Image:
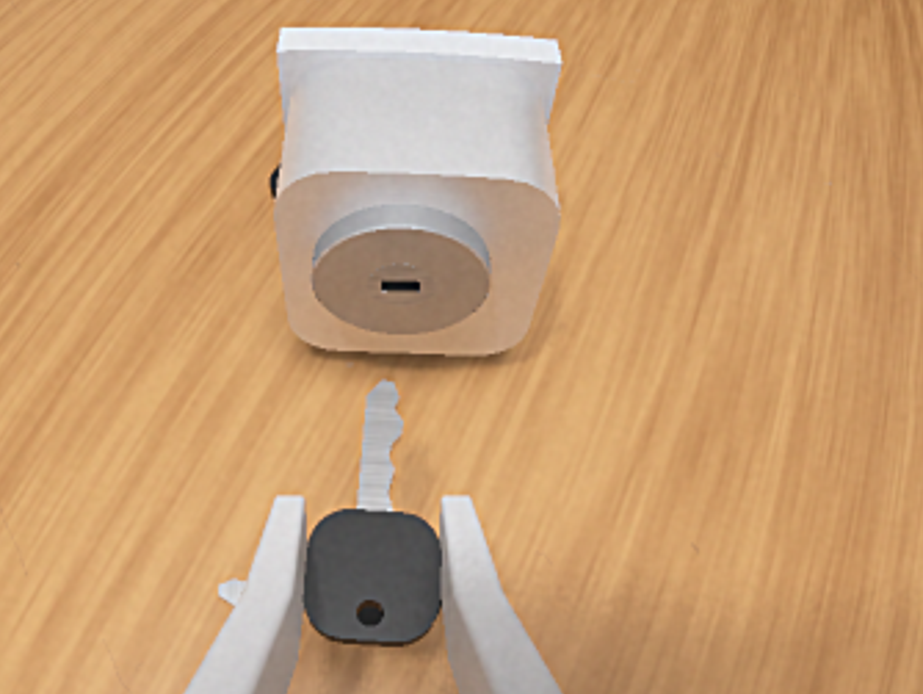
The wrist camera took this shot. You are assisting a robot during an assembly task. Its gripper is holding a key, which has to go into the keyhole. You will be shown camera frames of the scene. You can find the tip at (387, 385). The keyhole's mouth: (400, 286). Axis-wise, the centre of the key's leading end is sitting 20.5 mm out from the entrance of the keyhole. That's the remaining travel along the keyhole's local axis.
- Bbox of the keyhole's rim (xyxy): [381, 279, 420, 292]
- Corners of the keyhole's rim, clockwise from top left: (381, 279), (420, 281), (419, 292), (381, 290)
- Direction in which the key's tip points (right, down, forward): [0.07, -0.93, 0.36]
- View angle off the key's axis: 59.6°
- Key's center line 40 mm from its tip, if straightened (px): (380, 625)
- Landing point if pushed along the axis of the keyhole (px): (389, 286)
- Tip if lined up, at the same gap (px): (399, 384)
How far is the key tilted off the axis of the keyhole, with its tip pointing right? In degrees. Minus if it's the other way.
2.4
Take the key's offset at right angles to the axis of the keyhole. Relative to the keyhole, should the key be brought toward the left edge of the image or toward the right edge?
It should be brought toward the right edge.
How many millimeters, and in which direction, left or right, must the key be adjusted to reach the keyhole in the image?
2.0 mm, right
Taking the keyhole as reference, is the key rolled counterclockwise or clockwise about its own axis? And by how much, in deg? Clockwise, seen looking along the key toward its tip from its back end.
Hard to tell from this view: probably between 13.0° clockwise and 17.0° counterclockwise. I'd look again from closer, or from another side.
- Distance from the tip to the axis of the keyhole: 2.0 mm
